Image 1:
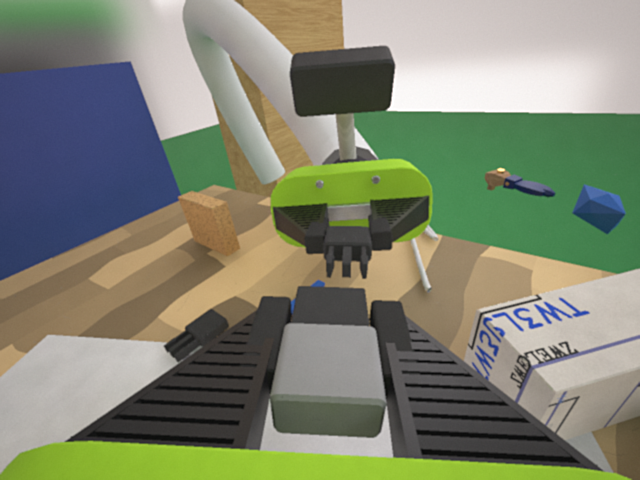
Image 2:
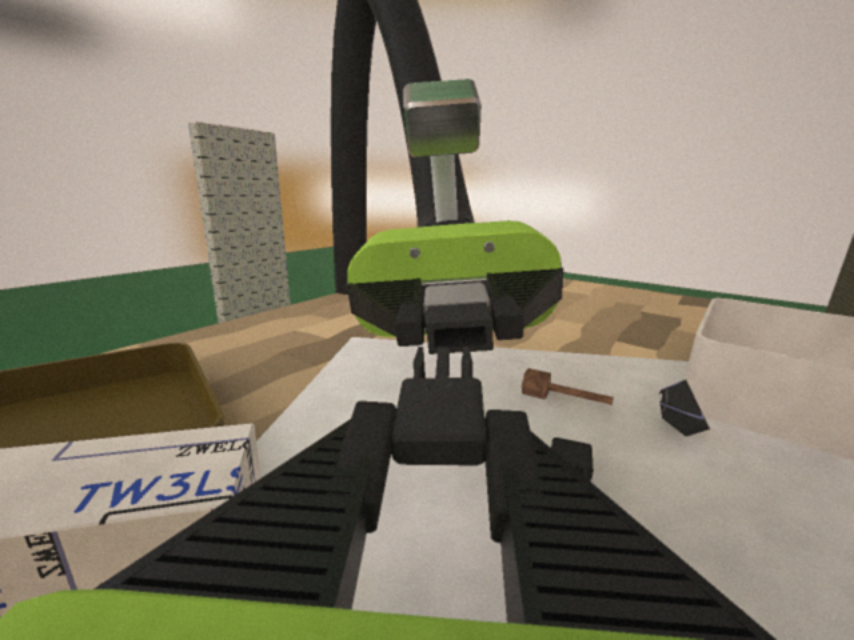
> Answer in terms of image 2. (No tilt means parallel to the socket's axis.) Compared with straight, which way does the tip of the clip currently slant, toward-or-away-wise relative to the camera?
Toward the camera
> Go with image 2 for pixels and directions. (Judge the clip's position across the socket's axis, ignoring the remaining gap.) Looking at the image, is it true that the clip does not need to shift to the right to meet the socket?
No
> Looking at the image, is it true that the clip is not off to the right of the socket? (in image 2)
Yes
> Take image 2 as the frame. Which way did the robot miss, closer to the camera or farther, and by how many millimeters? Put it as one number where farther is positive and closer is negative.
-1.3 mm
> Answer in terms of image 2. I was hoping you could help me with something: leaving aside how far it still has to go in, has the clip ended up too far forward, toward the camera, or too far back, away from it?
forward
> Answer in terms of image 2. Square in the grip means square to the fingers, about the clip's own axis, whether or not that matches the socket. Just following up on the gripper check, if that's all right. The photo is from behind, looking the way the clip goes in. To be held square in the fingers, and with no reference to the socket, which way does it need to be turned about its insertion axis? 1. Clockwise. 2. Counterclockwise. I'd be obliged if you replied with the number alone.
1
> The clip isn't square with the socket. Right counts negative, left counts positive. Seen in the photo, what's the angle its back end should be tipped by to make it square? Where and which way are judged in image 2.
-3°
